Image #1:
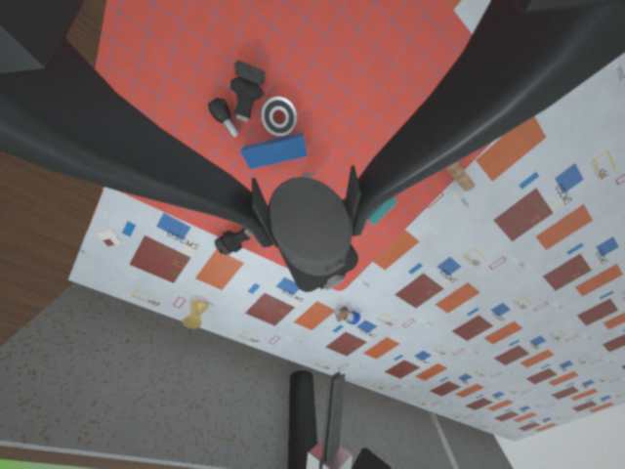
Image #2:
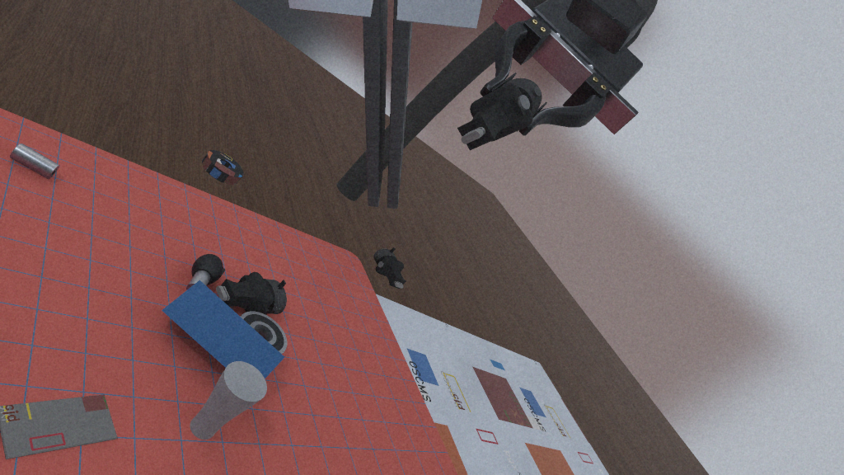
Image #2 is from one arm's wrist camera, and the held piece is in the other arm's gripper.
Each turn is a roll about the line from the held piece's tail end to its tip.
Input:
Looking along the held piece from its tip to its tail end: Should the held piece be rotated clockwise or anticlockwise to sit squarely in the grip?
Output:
Anticlockwise
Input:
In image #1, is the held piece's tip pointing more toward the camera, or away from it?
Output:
Away
